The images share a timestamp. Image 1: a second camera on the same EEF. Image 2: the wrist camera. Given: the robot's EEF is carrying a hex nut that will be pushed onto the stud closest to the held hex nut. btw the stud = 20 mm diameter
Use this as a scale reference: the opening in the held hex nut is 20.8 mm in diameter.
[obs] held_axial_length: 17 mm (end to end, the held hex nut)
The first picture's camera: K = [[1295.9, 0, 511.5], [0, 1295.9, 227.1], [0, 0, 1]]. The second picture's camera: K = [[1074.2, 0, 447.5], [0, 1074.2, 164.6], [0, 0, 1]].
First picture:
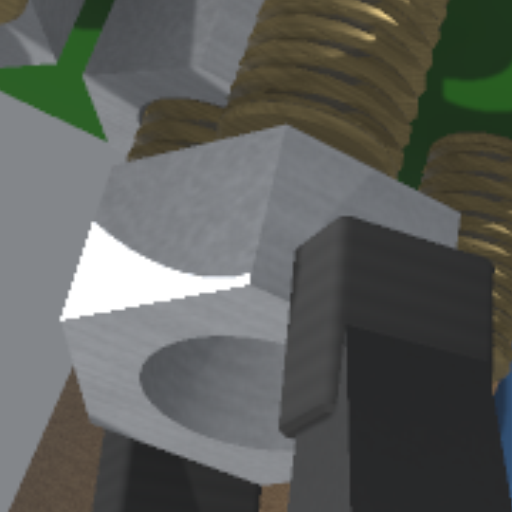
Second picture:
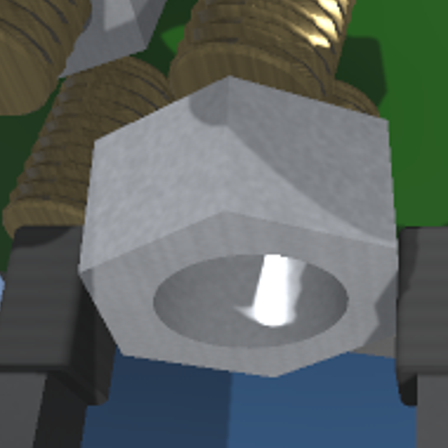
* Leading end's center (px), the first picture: (289, 245)
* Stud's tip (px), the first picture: (305, 161)
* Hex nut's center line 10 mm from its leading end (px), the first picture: (270, 331)
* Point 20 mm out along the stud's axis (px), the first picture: (247, 337)
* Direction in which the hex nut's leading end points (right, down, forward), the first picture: [0.07, -0.80, 0.60]
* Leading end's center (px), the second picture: (254, 176)
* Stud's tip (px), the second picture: (244, 102)
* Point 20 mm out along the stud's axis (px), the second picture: (199, 238)
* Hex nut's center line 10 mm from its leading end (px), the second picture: (253, 249)
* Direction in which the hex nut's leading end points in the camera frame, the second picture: [-0.09, -0.81, 0.58]
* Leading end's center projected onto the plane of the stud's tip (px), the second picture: (276, 104)
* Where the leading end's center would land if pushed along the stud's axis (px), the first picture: (320, 148)
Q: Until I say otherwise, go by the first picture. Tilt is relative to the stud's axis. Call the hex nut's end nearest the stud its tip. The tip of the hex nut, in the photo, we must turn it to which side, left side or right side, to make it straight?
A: right
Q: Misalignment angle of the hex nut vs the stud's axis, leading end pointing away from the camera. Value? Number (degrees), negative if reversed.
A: 13
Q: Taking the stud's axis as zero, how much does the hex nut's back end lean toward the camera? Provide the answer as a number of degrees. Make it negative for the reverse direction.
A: 13
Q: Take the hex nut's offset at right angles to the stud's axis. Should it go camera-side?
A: No.
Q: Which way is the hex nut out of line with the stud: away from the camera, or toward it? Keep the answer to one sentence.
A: It is out of line toward the camera.
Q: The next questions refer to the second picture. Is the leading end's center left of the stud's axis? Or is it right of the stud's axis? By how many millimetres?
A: Right, 3.8 mm
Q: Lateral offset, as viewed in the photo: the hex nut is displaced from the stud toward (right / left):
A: Right
